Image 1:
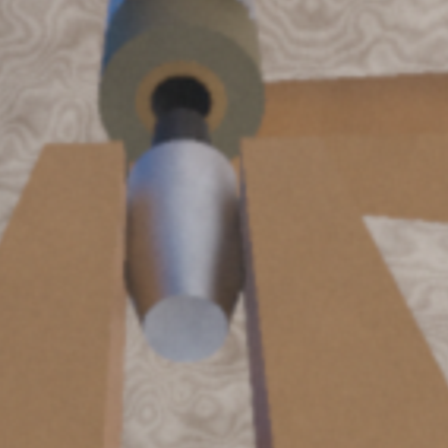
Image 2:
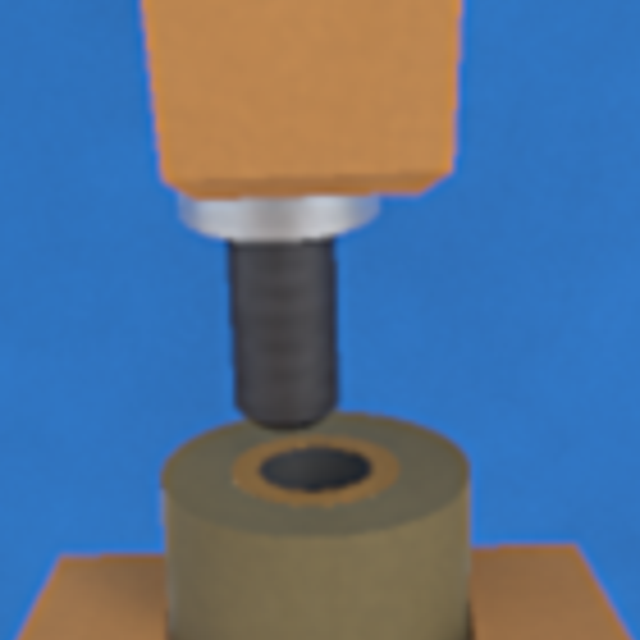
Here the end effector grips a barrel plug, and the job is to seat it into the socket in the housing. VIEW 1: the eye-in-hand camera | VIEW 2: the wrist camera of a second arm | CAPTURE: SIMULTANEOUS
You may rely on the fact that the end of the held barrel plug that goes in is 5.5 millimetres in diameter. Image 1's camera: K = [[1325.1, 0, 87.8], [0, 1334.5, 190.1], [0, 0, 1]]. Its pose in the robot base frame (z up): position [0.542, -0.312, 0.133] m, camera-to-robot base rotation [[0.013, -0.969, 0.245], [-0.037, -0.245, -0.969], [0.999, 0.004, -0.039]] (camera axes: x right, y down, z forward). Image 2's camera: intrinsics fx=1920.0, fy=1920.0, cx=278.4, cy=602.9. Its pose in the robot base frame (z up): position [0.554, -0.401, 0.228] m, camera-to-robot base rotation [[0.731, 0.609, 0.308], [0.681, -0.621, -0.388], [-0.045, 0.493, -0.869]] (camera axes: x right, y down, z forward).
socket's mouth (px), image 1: (181,102)
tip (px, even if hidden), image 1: (181,129)
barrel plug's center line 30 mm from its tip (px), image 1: (185,318)
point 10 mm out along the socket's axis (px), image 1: (181,152)
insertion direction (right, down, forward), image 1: [0.06, -0.51, 0.86]
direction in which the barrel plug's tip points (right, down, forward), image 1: [0.05, -0.51, 0.86]
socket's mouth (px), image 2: (315,469)
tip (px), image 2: (287,416)
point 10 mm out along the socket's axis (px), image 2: (311,286)
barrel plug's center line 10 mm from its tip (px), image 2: (280,229)
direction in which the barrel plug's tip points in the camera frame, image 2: [0.04, 0.88, 0.48]
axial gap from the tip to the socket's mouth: 3 mm
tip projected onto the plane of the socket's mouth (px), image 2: (289,469)
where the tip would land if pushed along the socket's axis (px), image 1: (181,115)
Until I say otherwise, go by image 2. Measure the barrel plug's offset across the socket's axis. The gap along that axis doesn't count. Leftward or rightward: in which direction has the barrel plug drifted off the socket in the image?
Leftward
